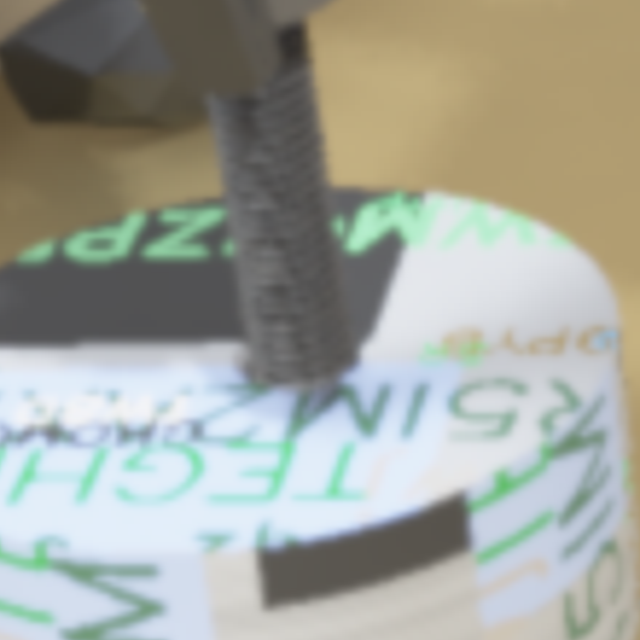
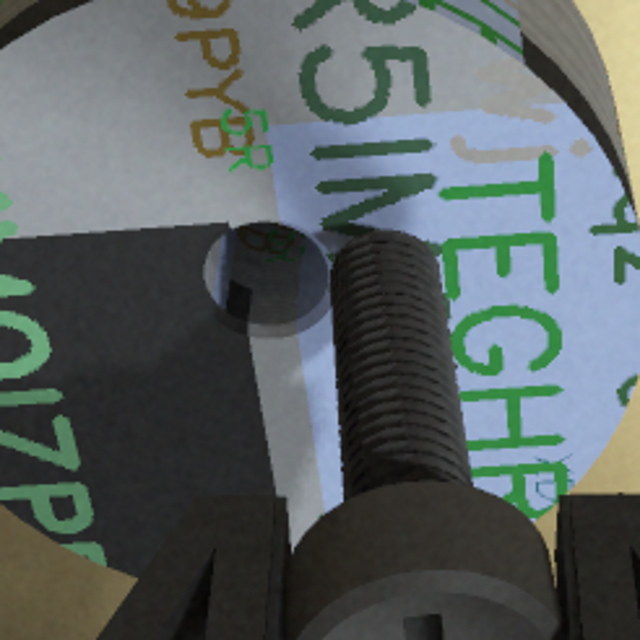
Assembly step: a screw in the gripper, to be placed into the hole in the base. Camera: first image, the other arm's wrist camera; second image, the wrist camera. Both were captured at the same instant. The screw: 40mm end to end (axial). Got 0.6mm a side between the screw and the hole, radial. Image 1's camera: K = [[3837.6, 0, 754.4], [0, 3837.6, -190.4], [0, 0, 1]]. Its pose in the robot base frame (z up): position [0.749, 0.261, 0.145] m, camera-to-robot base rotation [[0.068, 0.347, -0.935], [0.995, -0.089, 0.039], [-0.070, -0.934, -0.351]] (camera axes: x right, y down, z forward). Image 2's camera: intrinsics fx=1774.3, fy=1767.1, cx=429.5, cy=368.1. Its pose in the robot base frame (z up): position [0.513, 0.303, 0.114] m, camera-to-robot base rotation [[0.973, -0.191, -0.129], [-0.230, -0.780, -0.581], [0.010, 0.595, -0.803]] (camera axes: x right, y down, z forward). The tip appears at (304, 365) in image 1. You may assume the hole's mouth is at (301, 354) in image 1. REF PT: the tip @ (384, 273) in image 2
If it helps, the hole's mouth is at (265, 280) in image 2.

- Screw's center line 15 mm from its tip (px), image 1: (277, 190)
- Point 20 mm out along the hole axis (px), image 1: (271, 118)
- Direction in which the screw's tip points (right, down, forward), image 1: [0.08, 0.91, 0.42]
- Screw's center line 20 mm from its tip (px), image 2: (404, 451)
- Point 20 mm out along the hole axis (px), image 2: (246, 450)
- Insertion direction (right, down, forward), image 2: [-0.01, -0.60, 0.80]
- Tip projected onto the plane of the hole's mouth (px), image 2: (384, 242)
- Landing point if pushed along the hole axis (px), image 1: (311, 413)
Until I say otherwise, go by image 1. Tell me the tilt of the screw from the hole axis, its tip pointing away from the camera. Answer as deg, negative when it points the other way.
4
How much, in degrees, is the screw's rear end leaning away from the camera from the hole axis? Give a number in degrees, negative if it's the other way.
-4
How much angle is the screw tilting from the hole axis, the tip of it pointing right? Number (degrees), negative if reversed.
1
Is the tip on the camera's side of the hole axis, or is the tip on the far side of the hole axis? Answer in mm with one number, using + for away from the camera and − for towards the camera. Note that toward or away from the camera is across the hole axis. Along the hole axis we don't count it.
-9.4
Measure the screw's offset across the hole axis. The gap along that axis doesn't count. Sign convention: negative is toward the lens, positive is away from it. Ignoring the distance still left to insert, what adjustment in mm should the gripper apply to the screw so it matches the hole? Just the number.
9.4
